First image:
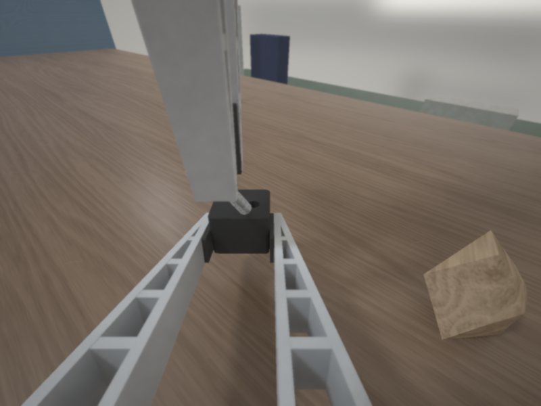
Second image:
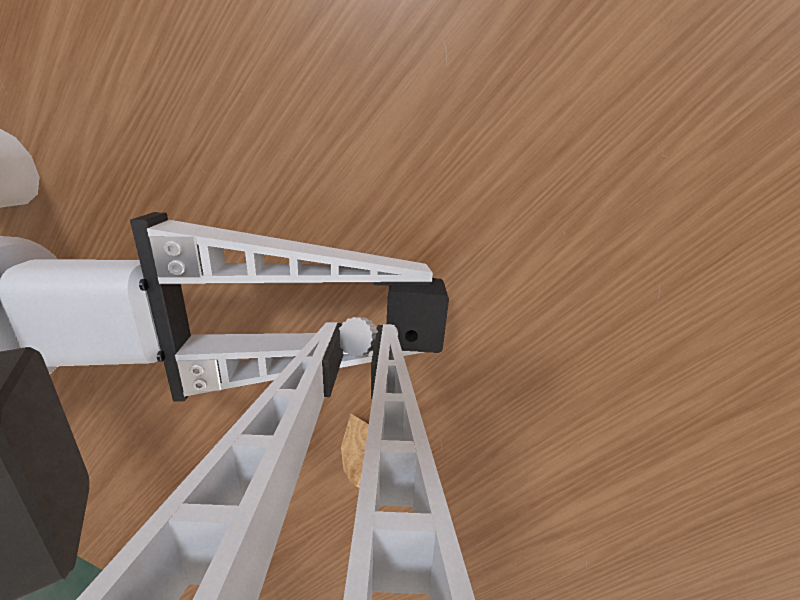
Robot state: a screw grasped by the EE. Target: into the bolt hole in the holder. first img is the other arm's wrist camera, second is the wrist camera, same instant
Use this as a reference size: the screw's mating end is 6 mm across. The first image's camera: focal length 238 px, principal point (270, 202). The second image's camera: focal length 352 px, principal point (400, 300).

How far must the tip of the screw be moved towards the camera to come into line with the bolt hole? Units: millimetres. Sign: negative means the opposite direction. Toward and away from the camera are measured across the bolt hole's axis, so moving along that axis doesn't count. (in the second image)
-3.3
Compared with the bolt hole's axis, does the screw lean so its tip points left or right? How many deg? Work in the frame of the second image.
Right, 21°
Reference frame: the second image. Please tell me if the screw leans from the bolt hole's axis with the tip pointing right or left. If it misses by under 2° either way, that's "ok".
Right
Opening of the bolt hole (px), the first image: (253, 204)
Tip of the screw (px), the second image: (392, 332)
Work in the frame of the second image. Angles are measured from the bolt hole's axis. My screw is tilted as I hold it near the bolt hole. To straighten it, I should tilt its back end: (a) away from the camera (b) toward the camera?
a
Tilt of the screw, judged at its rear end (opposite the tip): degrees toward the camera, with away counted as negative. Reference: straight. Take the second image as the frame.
24°
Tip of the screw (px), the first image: (245, 209)
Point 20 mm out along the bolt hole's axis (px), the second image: (412, 358)
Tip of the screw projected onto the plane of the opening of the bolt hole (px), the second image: (392, 329)
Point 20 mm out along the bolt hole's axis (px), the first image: (251, 169)
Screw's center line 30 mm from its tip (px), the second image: (361, 336)
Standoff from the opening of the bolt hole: 3.1 mm
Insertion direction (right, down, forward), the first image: [0.00, 0.83, 0.55]
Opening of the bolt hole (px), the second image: (411, 336)
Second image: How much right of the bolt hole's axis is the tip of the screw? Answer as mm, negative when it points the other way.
-8.9
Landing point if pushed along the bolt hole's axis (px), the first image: (246, 214)
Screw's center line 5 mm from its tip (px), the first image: (241, 204)
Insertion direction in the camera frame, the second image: [0.02, -0.38, 0.93]
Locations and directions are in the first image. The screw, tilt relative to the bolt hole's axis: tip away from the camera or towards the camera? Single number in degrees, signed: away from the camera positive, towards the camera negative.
21
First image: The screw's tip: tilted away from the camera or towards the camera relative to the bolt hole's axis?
Away
